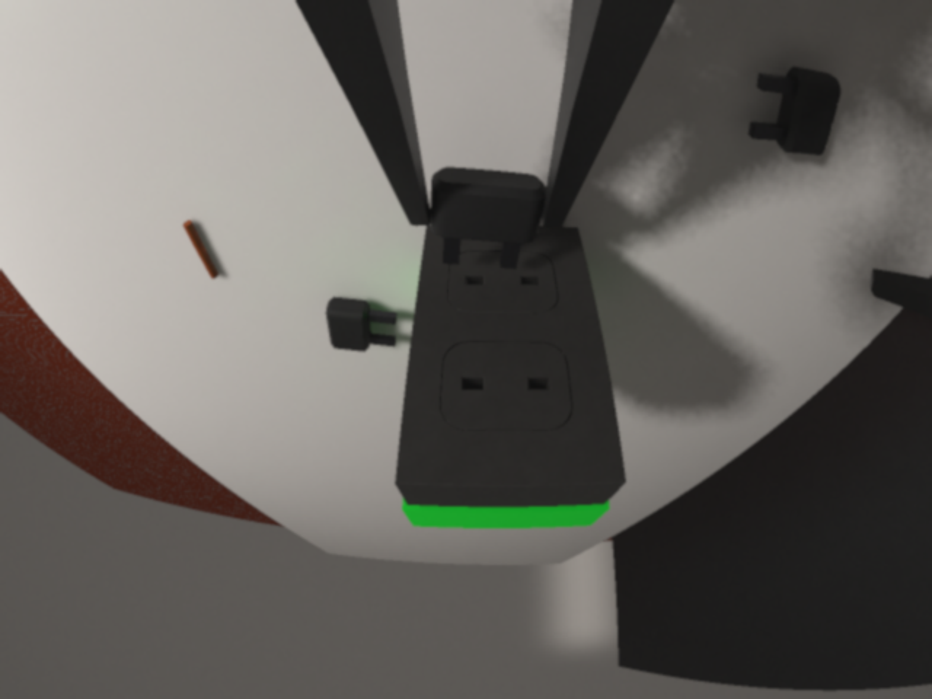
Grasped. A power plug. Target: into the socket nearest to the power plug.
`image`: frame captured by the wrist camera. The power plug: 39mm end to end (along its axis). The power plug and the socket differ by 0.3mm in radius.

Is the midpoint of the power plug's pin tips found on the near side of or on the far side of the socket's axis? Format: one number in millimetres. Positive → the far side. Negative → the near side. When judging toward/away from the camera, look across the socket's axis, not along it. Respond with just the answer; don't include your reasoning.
1
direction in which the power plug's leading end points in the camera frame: [-0.07, 0.57, 0.82]
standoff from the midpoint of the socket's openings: 8 mm
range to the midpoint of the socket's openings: 17.2 cm
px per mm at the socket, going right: 2.5
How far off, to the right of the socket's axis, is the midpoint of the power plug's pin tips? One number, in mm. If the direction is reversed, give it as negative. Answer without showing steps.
-9
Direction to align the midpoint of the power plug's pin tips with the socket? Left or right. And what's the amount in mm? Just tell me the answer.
9 mm right
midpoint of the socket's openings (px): (502, 279)
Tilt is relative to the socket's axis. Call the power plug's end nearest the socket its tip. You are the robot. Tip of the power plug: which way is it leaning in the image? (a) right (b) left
b
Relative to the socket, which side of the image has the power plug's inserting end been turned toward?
Left
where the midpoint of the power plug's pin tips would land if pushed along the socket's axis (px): (479, 277)
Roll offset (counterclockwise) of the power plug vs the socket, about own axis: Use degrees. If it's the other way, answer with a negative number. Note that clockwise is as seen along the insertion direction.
-1
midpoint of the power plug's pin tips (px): (479, 263)
